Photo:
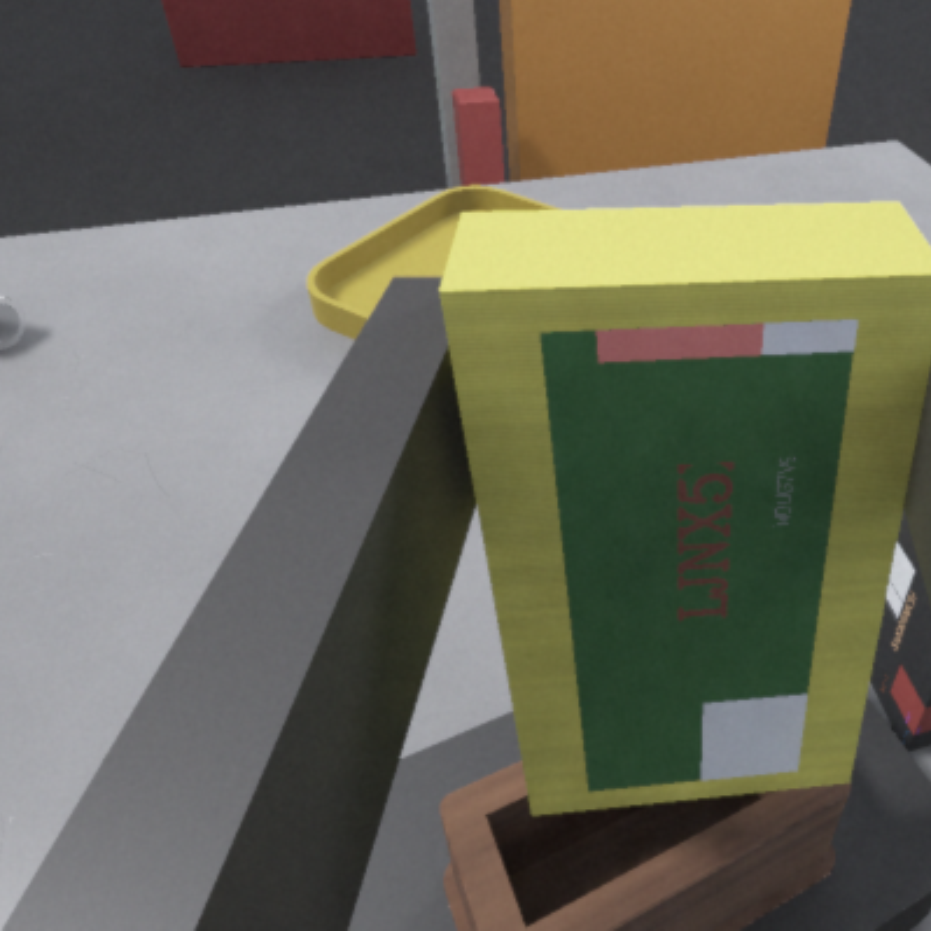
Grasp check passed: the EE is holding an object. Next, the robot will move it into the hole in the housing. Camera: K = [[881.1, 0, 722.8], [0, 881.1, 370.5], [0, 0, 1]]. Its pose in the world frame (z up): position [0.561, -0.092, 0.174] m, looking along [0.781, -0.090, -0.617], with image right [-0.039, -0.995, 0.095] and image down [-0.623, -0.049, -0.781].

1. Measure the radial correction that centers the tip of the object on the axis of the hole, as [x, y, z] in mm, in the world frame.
[-3.1, 5.6, 0.0]
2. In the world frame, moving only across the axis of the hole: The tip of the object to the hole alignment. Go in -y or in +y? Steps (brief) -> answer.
Move right ≈ -5.3 mm, along [-0.10, -0.99, 0.00]
Move away from the camera ≈ -3.7 mm, along [0.99, -0.10, 0.00]
y: -5.3 × -0.99 + -3.7 × -0.1 = 5.6 mm
So: +y
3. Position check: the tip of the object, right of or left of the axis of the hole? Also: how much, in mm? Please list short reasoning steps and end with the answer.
Tip at (688, 747), hole at (651, 794)
Gap along the axis ≈ 9.6 mm
Pushed straight in, it lands at (684, 776)
Its miss has a component of 31.1 px right
Scale that way ≈ 5.91 px/mm
Offset = 31.1 / 5.91 = 5.3 mm
So: Right, 5.3 mm
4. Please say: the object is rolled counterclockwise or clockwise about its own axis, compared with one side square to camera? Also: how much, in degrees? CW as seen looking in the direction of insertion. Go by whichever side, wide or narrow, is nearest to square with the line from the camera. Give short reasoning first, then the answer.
Across its tip, its midline runs from (534, 762) to (837, 733)
Square to the camera, that would run from (536, 747) to (839, 746)
So it's rolled about 6° counterclockwise
So: Counterclockwise, 6°
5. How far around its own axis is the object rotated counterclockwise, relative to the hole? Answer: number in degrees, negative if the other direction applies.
-23
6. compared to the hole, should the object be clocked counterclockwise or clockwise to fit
counterclockwise
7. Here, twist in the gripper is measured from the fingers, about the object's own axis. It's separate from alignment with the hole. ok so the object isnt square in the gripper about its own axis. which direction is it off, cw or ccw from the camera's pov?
ccw
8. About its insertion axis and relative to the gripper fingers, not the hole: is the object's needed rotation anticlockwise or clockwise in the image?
clockwise
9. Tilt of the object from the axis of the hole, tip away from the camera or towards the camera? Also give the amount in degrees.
Towards, 4°
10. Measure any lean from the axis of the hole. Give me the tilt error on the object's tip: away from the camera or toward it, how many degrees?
Toward the camera, 4°
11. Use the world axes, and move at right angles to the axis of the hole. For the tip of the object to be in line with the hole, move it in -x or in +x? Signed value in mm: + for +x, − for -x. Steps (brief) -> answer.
Move right ≈ -5.3 mm, along [-0.10, -0.99, 0.00]
Move away from the camera ≈ -3.7 mm, along [0.99, -0.10, 0.00]
x: -5.3 × -0.1 + -3.7 × 0.99 = -3.1 mm
So: -3.1
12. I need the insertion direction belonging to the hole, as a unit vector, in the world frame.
[0.00, 0.00, -1.00]
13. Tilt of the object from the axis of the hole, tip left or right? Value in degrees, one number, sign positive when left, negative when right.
-4
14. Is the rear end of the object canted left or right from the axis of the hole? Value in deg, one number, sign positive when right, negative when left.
-4
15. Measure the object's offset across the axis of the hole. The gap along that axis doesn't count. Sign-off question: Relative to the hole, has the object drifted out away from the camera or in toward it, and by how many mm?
Out away from the camera, 3.7 mm
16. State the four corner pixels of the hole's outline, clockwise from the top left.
(485, 815), (751, 688), (806, 774), (525, 927)
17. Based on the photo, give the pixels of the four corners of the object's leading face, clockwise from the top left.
(537, 713), (825, 687), (849, 783), (531, 816)
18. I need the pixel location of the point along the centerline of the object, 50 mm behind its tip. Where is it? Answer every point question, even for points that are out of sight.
(691, 526)
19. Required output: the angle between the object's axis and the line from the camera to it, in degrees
32°
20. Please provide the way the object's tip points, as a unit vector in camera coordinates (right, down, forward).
[-0.03, 0.82, 0.57]
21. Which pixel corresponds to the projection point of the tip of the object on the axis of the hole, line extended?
(654, 765)
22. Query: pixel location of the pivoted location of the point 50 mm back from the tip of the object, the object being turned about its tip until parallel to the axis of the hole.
(716, 547)
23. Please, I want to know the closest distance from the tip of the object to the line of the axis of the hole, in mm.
6.4 mm
